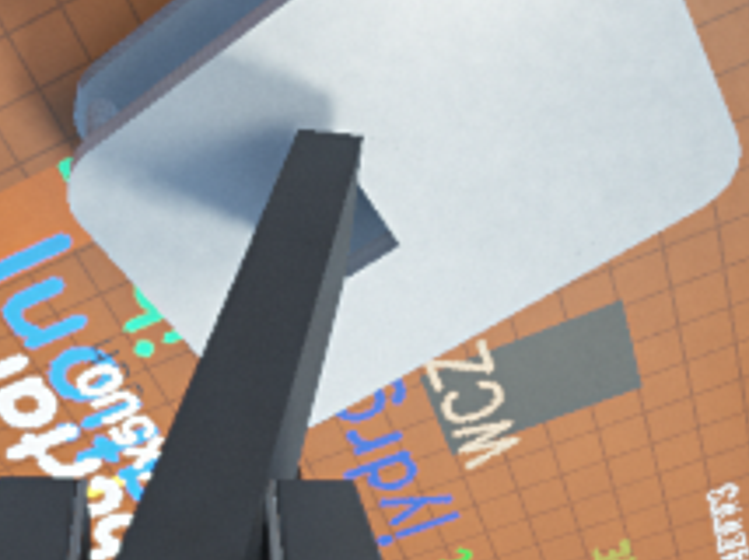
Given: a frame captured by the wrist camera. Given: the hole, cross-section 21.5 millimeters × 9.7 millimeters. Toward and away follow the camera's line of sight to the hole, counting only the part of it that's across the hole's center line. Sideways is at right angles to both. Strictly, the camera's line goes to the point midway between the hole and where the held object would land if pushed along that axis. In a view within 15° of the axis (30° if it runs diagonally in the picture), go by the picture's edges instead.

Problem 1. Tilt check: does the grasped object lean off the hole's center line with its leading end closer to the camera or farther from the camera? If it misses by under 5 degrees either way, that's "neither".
Farther
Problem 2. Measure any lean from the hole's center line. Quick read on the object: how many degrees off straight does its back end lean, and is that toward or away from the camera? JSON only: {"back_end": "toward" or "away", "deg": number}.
{"back_end": "toward", "deg": 10}
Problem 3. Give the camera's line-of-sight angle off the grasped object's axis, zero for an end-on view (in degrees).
23 degrees
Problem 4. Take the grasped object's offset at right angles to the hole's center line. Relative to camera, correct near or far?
Far
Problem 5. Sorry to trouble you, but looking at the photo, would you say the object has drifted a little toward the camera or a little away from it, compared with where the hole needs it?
toward
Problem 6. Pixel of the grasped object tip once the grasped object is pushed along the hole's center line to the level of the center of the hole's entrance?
(316, 177)
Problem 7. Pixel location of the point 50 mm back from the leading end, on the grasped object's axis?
(263, 389)
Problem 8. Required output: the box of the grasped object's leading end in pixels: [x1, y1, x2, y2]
[293, 133, 357, 267]
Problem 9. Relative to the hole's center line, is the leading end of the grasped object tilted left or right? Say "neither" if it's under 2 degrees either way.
Right
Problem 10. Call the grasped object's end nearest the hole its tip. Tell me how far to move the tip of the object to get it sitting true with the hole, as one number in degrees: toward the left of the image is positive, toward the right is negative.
13°
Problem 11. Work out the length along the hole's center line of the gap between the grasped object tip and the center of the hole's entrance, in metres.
0.0077 m
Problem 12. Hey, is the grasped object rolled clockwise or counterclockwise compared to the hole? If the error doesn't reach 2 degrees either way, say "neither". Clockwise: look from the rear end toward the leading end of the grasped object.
Clockwise
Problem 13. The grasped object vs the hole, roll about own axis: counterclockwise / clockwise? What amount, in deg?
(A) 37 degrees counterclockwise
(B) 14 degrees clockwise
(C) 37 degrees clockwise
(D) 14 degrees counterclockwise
C
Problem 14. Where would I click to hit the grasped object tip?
(323, 202)
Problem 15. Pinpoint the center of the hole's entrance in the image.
(338, 212)
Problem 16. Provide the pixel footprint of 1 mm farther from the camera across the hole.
5.9
